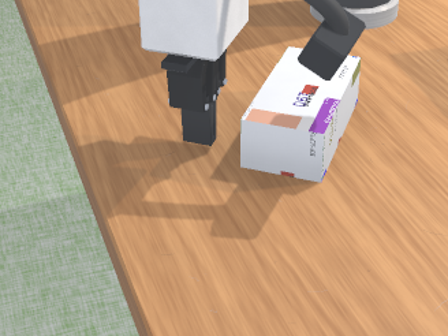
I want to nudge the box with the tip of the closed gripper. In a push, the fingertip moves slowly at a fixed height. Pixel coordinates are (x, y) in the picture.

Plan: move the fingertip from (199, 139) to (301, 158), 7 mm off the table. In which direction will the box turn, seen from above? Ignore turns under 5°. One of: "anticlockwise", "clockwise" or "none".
anticlockwise
